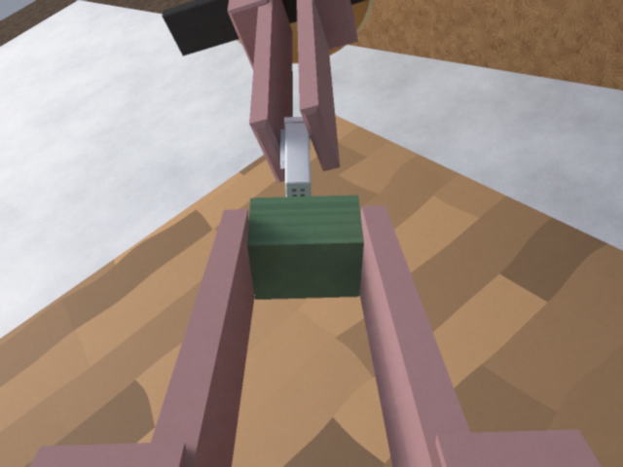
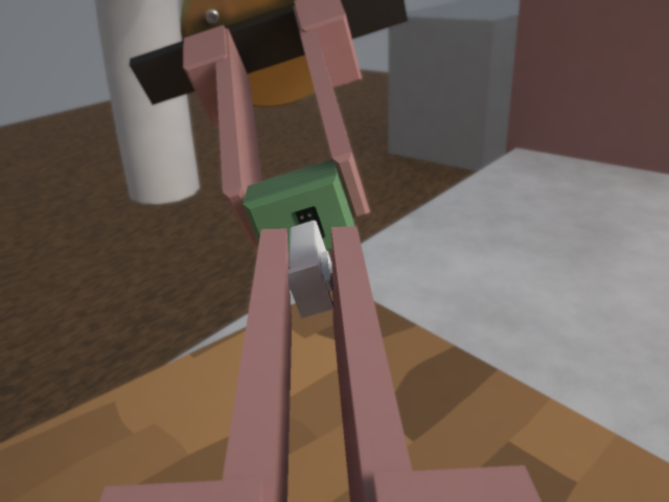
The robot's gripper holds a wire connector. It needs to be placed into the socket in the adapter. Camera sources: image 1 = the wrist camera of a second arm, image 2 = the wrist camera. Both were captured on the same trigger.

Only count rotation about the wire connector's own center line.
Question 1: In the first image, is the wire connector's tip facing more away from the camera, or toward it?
toward

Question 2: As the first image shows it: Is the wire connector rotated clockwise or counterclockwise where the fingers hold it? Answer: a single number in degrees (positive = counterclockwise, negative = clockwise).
-16

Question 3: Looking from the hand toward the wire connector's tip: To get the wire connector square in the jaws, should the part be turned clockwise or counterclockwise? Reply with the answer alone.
clockwise

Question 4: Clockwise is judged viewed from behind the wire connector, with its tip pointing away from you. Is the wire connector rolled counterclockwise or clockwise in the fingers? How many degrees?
16 degrees counterclockwise
